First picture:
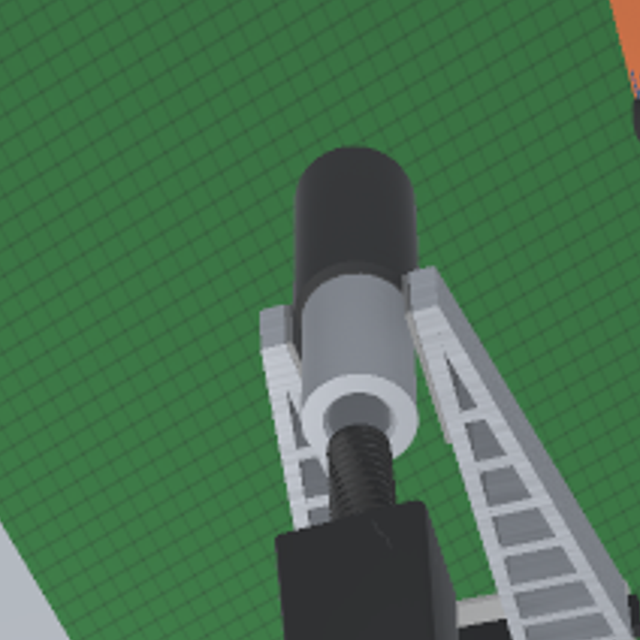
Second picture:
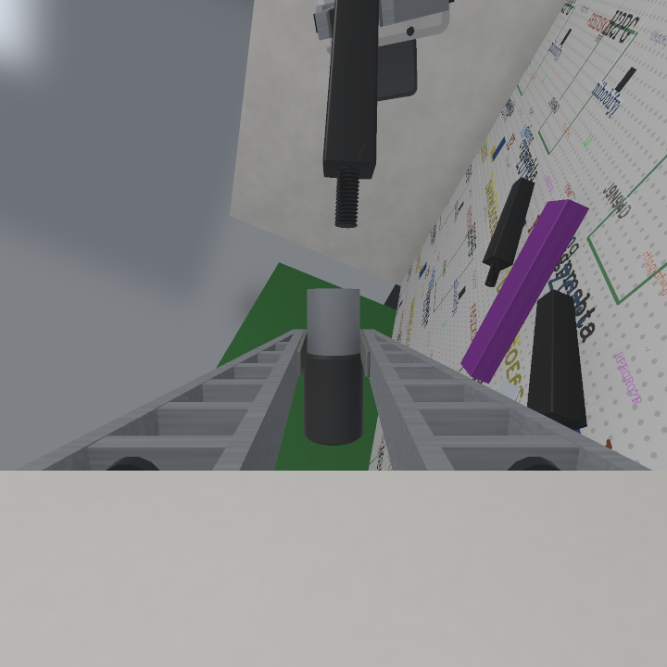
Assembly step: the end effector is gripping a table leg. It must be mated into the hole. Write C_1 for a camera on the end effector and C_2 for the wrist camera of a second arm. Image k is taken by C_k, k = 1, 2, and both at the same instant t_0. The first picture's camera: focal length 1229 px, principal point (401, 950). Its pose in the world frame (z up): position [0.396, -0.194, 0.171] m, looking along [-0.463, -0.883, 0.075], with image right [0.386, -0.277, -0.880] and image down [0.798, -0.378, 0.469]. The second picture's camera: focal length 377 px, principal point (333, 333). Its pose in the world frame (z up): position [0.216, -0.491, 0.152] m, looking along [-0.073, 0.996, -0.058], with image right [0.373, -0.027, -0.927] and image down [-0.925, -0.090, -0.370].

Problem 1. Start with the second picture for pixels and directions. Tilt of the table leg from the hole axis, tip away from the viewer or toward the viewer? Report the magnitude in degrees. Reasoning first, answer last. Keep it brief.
Tip at (345, 226)
50 mm back along its center line: (351, 103)
If it were straight, that would be at (346, 103)
The difference has a component of 0.3 px toward the viewer
At about 1.25 px/mm, that's 0.3 / 1.25 = 0.2 mm
Its tail end leans asin(0.2 / 50) = 0° that way
Final answer: 0°
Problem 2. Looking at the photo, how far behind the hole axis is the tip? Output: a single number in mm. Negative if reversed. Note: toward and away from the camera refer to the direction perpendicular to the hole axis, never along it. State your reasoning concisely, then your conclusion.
The second picture: tip at (345, 226), hole at (333, 289)
The first picture: tip at (358, 448), hole at (359, 422)
Let g be the gap along the axis, d the offset away from the second picture's camera, and s the offset to the right in the second picture
s ≈ 5.0 mm
In the second picture it looks 27.0 mm out along the axis: 1.0 g - 0.03 d = 27.0
In the first picture it looks 3.5 mm out along the axis: 0.68 g - 0.71 d - 0.18 s = 3.5
Solving: g = 27.6 mm, d = 20.2 mm
Final answer: 20.2
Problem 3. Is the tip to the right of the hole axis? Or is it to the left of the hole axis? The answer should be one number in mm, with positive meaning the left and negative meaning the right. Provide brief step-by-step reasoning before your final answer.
Tip at (345, 226), hole at (333, 289)
Gap along the axis ≈ 27.6 mm
Pushed straight in, it lands at (345, 290)
Its miss has a component of 12.2 px to the right
Scale that way ≈ 2.45 px/mm
Offset = 12.2 / 2.45 = 5.0 mm
Final answer: -5.0
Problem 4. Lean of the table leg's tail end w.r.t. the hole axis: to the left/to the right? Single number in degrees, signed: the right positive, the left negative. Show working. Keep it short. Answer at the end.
Tip at (345, 226)
50 mm back along its center line: (351, 103)
If it were straight, that would be at (346, 103)
The difference has a component of 5.5 px to the right
At about 2.4 px/mm, that's 5.5 / 2.4 = 2.3 mm
Its tail end leans asin(2.3 / 50) = 3° that way, so its tip points to the left
Final answer: 3
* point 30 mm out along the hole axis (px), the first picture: (362, 557)
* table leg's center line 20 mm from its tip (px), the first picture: (367, 552)
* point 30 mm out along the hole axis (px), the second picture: (333, 209)
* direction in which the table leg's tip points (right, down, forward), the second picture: [-0.05, 0.99, 0.09]
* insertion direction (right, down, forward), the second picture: [0.00, 1.00, 0.09]
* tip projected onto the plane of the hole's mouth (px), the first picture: (356, 318)
